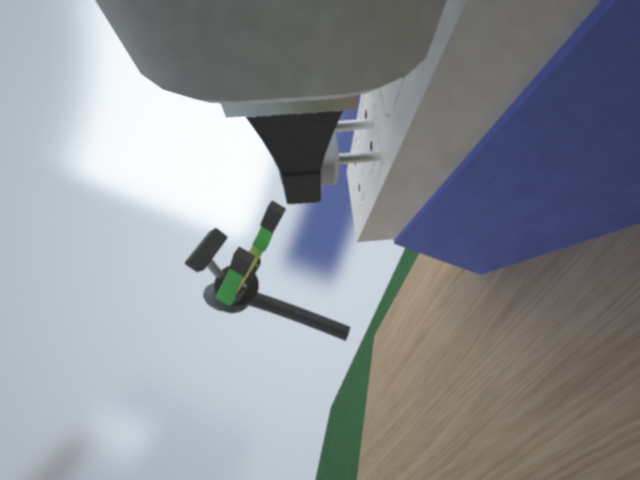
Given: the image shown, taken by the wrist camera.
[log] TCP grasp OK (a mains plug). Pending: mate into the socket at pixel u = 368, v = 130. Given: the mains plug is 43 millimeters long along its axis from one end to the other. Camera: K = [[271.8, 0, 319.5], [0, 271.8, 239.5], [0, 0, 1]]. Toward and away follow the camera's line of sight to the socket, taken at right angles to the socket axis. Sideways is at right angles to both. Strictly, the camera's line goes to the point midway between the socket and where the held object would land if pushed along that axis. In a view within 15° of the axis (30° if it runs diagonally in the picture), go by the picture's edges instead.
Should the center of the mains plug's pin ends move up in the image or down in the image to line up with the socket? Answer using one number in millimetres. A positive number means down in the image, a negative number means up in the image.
-4
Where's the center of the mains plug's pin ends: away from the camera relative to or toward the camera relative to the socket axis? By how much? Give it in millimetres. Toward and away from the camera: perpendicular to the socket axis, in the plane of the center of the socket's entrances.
19 mm toward
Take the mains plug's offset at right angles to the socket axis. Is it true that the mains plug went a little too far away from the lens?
No
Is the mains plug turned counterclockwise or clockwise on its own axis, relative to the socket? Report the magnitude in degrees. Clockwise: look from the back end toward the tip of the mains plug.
6.7 deg counterclockwise
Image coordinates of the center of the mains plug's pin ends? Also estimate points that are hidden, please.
[375, 139]
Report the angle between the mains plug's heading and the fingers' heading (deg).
90.4
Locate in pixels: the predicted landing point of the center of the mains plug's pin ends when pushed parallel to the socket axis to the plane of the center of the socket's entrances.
[378, 139]
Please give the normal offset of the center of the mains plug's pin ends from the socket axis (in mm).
19
